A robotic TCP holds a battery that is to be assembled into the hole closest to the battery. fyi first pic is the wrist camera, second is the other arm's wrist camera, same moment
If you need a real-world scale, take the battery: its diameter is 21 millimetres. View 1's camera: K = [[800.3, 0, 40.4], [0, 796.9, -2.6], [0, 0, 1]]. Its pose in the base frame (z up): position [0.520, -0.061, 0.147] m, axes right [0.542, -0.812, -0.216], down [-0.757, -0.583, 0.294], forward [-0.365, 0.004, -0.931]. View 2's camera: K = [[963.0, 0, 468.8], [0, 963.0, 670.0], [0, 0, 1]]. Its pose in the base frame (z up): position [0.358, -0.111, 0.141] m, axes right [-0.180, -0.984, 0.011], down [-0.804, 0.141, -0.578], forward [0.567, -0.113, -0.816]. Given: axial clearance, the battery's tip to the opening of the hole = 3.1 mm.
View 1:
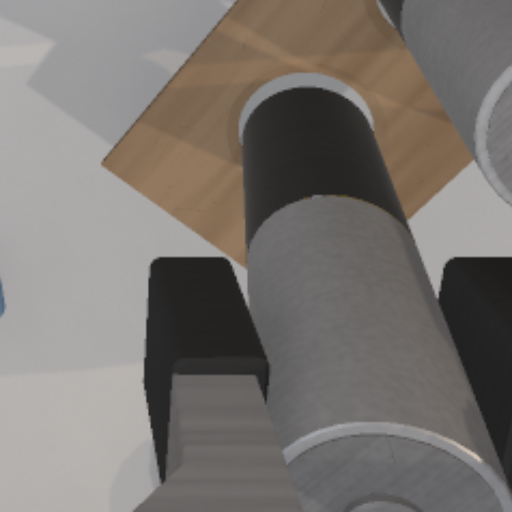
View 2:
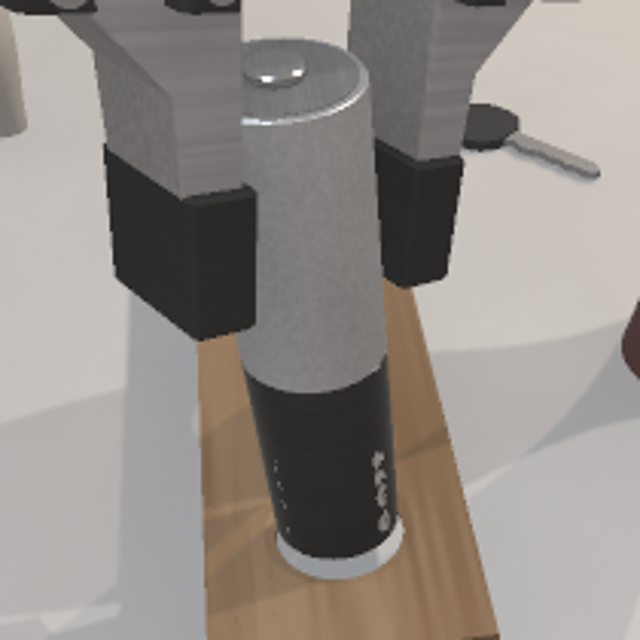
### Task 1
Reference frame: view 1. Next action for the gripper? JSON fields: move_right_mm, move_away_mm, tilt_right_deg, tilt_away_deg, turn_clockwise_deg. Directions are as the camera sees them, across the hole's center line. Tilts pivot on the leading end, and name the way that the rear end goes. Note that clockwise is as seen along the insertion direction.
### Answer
{"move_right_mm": 0.2, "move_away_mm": -0.1, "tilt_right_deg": 0, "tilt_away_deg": 0, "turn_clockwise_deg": 0}
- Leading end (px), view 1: [306, 143]
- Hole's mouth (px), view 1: [305, 134]
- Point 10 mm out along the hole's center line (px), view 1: [311, 163]
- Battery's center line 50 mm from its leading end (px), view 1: [350, 357]
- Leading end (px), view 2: [337, 515]
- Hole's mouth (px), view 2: [339, 527]
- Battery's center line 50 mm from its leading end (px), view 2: [299, 242]
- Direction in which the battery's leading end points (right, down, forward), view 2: [-0.01, 0.58, 0.82]
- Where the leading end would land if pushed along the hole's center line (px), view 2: [339, 528]
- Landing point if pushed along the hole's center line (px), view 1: [304, 135]
